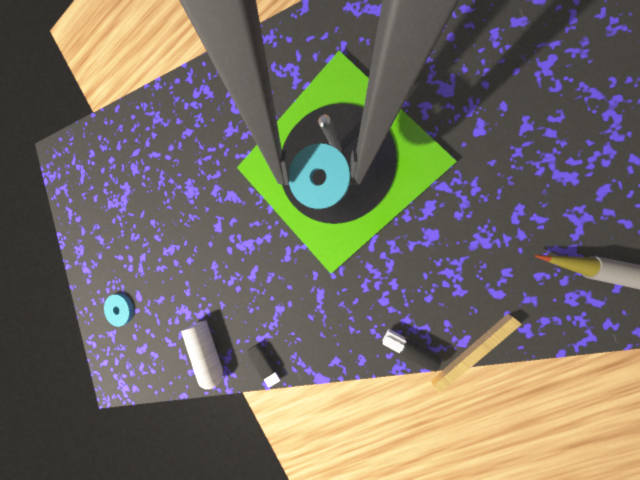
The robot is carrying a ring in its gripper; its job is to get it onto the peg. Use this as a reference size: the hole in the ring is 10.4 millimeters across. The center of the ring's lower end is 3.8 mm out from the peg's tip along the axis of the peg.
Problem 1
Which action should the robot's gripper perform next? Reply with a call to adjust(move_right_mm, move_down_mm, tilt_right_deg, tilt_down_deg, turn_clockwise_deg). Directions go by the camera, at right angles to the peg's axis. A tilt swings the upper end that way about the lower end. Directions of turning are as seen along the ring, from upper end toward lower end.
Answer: adjust(1.3, -36.4, 1, -6, 0)
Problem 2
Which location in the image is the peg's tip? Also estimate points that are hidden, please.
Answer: (323, 119)
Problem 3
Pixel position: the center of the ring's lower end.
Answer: (320, 177)
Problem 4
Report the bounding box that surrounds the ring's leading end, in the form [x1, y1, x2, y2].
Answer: [292, 145, 350, 208]
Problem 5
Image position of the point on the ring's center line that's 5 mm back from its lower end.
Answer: (318, 176)
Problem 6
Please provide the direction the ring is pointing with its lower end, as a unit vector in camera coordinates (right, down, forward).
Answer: [0.26, -0.16, 0.95]
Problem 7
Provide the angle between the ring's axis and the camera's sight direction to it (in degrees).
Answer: 15
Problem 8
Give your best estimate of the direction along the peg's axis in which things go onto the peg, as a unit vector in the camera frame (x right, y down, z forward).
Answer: [0.23, -0.04, 0.97]
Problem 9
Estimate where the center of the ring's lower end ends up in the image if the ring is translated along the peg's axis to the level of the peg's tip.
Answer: (321, 178)
